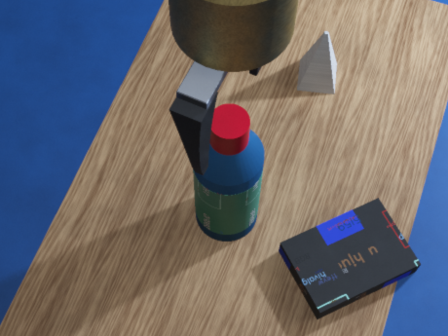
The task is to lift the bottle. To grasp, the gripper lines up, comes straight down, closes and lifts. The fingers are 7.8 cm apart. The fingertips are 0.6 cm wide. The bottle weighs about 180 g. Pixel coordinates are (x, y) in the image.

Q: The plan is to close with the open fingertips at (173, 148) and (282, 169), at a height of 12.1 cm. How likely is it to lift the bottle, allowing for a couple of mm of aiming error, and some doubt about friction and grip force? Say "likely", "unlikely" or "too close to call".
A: unlikely
